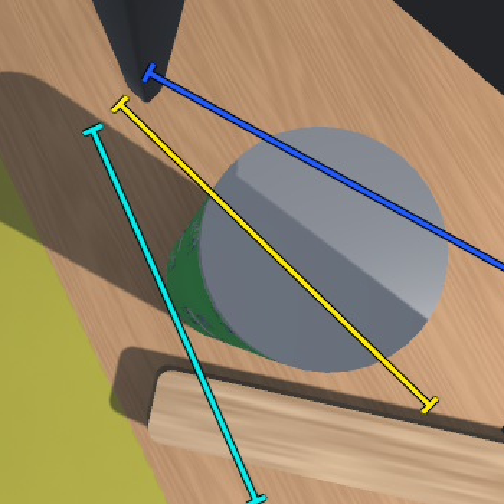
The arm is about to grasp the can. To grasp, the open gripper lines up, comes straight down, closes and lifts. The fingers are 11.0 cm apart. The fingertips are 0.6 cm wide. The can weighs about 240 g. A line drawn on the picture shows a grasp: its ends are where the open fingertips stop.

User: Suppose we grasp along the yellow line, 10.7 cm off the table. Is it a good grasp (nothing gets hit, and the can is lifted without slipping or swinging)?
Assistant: Yes
